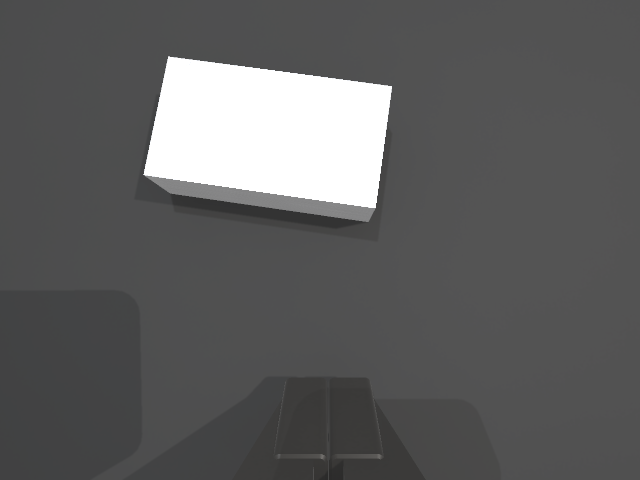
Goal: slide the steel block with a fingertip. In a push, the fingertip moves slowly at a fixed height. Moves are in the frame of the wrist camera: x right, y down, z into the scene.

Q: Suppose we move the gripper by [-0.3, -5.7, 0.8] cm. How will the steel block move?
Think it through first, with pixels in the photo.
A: The push goes from [328, 397] to [314, 156].
In the photo, it goes mostly up.
The center of mass is at [273, 143]. Projected to the push's height, it's at [272, 139].
The push's line passes right of the center of mass.
Pushing up, right of the center of mass, turns it counterclockwise.
Answer: It slides, and turns counterclockwise by about 20° (seen from above).
